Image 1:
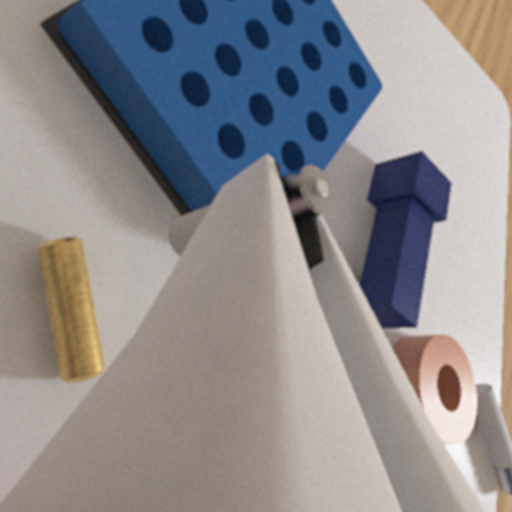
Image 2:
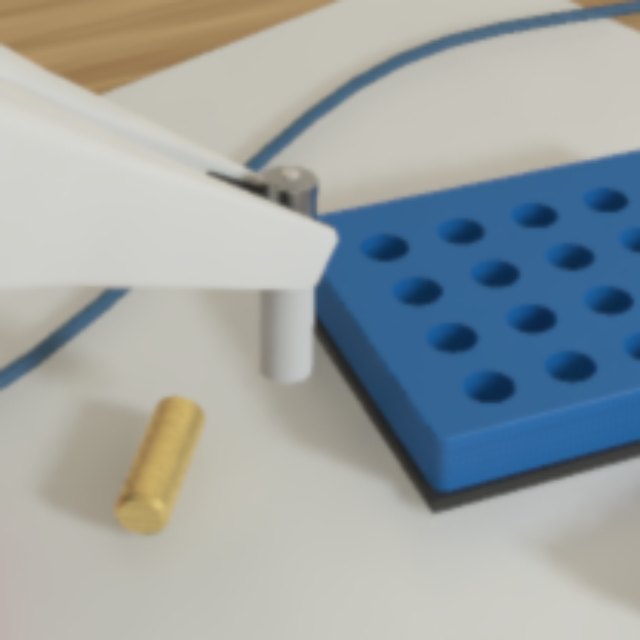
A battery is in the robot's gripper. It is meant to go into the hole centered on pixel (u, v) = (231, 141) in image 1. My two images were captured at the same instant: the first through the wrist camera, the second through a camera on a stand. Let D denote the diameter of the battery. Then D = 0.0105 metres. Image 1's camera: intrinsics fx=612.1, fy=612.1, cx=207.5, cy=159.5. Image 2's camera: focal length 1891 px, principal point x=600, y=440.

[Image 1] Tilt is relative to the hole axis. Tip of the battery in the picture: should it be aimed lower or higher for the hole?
higher

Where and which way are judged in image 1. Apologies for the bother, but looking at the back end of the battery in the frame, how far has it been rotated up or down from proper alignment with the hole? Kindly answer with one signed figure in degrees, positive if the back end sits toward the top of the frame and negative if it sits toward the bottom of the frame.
+3.8°

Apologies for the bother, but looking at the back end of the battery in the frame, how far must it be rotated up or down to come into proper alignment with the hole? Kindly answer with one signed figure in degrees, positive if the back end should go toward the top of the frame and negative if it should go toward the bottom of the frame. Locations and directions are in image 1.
-3.8°

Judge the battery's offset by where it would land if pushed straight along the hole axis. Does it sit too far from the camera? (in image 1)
No.

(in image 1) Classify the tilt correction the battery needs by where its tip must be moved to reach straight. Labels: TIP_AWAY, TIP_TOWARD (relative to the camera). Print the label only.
TIP_AWAY

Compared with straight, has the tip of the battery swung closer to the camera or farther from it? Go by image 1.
closer

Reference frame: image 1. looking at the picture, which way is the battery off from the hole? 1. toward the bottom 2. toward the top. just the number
1

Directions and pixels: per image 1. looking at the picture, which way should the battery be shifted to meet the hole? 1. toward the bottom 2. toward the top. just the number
2

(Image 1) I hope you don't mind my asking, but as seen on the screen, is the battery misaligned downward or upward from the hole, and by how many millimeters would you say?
Downward, 21.2 mm
